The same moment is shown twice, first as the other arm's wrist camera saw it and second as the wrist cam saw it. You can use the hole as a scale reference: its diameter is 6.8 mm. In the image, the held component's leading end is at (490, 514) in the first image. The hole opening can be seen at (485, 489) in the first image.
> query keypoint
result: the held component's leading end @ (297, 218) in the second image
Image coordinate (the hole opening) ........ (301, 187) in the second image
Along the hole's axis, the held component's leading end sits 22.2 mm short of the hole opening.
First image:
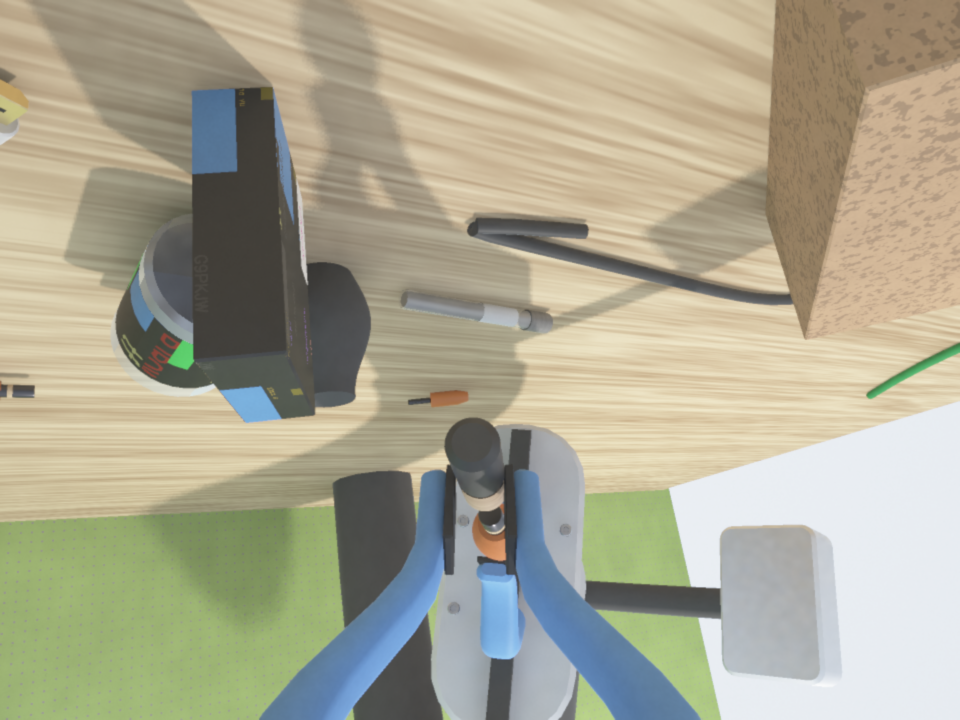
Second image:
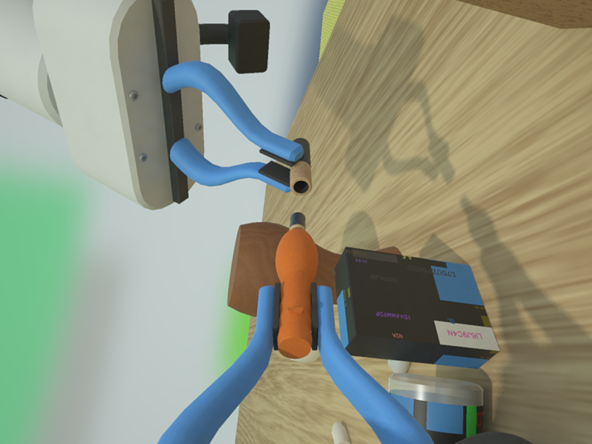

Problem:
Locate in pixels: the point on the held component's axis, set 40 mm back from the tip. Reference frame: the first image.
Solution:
(503, 540)
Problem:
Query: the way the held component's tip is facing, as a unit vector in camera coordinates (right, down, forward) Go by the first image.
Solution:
[-0.11, -0.39, -0.91]
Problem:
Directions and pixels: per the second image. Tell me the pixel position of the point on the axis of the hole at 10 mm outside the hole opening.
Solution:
(301, 200)
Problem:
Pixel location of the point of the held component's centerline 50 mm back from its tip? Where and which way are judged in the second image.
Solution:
(295, 312)
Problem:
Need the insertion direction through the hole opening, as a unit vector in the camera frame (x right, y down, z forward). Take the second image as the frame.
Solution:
[0.00, -0.61, 0.79]
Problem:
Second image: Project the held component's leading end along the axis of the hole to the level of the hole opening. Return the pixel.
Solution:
(297, 186)
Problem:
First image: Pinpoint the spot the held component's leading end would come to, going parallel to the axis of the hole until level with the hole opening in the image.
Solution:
(484, 496)
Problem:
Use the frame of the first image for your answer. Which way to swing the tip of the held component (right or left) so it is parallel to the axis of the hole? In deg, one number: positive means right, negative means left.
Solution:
3
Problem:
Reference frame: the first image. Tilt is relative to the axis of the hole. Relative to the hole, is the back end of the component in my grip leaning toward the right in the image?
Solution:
Yes
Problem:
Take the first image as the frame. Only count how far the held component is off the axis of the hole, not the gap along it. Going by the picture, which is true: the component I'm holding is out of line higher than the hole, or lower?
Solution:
lower
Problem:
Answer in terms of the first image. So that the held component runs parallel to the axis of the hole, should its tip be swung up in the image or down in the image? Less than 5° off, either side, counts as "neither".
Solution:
neither
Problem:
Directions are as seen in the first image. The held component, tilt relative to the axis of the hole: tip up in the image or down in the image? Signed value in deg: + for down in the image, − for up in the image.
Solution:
-1
